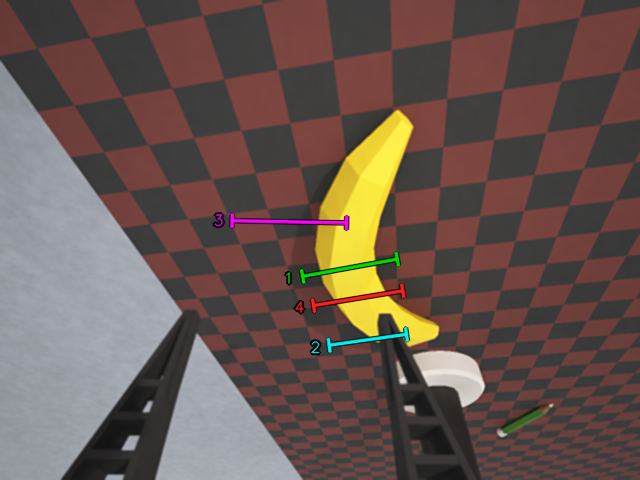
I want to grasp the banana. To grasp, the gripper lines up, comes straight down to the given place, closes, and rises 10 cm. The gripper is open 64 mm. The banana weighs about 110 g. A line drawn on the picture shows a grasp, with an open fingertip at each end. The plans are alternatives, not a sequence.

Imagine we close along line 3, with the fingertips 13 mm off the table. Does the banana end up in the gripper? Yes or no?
No

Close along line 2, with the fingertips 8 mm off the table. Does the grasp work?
No.
